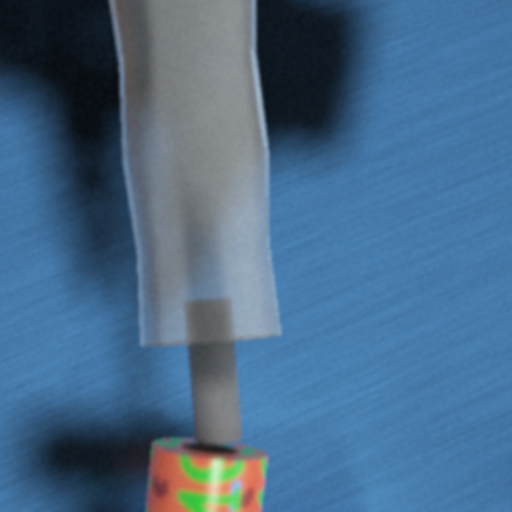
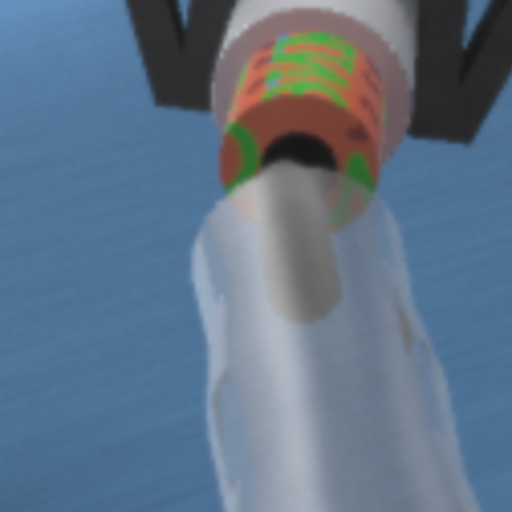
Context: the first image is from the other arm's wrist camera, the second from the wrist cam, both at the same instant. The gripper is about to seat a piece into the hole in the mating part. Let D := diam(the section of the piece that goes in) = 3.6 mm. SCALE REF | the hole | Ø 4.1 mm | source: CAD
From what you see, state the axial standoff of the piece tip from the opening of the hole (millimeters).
0.5 mm
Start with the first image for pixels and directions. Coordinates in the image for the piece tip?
[219, 440]
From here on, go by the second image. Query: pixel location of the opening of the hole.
[299, 167]
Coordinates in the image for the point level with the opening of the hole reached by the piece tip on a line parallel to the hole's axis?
[284, 186]
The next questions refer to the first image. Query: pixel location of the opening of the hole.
[210, 448]
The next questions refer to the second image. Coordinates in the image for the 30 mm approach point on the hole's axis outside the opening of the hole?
[234, 509]
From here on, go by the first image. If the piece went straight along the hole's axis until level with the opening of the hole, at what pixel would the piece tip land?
[218, 446]
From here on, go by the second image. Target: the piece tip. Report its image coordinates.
[284, 190]
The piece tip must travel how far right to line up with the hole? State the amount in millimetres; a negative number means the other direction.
+0.6
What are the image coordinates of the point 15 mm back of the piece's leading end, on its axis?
[314, 340]
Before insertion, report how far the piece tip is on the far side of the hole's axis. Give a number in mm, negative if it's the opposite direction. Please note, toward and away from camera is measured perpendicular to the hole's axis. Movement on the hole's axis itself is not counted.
+1.3
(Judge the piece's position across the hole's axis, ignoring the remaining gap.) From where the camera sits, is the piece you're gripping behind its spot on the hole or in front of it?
Behind
